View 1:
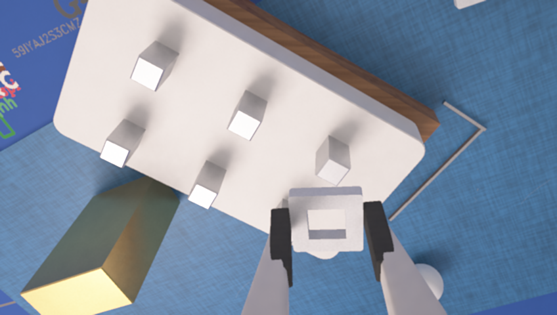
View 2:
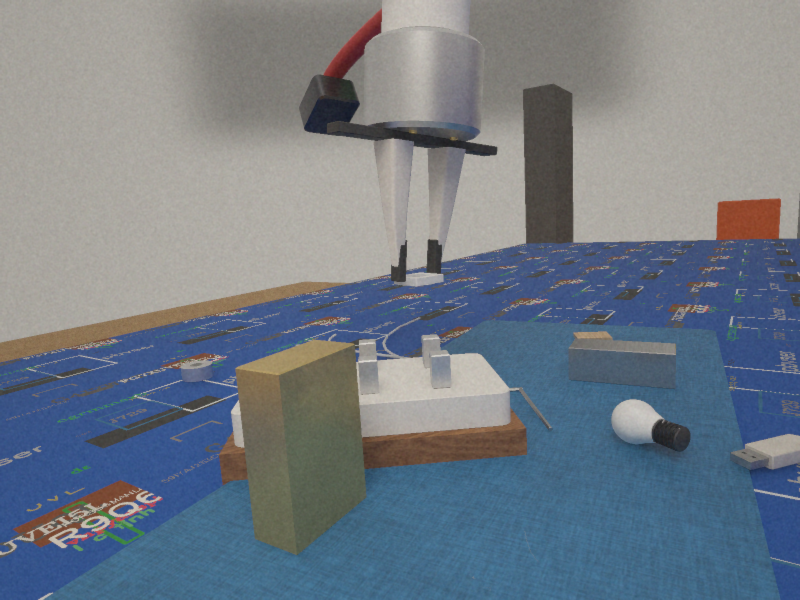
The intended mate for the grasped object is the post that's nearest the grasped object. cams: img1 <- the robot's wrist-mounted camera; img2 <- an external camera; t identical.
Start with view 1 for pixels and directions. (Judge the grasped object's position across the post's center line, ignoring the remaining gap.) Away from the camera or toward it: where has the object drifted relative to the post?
Toward it
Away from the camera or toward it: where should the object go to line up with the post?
Away from it
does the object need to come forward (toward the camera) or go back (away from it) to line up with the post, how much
back, 6 mm
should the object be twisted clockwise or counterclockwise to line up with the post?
clockwise
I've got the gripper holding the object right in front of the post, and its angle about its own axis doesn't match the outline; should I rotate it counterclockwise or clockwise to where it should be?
Rotate it 35° clockwise.
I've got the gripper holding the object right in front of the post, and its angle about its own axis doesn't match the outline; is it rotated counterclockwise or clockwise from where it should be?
It's rotated 35° counterclockwise from where it should be.
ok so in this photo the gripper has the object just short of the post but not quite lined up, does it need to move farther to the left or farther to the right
farther to the right
